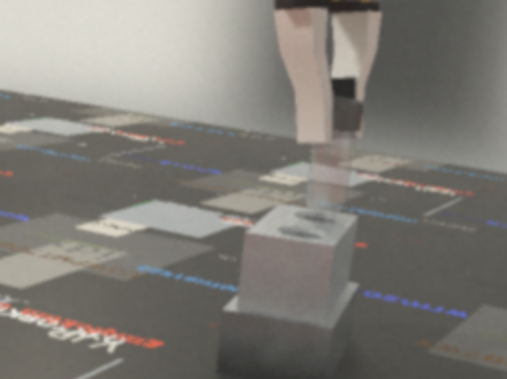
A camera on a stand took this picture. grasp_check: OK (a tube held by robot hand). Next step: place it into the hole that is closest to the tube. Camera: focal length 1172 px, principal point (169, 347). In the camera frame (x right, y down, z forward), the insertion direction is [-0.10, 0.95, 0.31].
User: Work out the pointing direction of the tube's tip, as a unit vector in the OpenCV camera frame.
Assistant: [-0.10, 0.95, 0.31]
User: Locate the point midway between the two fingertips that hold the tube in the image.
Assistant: (330, 140)
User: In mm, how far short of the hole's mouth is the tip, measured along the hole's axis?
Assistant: 1.9 mm
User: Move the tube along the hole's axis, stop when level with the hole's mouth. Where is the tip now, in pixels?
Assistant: (322, 219)
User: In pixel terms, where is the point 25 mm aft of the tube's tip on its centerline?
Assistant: (329, 169)
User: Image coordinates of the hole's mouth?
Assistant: (318, 216)
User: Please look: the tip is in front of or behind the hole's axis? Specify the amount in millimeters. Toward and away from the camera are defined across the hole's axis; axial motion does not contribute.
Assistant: Can't tell exactly from this view: probably between 8.0 mm in front and 16.0 mm behind. I'd look again from closer, or from another side.
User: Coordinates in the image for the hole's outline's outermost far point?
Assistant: (318, 213)
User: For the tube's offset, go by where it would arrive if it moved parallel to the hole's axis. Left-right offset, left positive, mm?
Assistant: -2.8 mm
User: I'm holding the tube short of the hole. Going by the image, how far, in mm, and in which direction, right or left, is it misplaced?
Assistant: 2.8 mm, right
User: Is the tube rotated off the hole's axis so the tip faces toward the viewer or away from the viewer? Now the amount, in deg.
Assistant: 0°
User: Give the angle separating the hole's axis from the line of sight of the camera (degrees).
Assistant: 79
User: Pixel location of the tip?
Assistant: (323, 215)
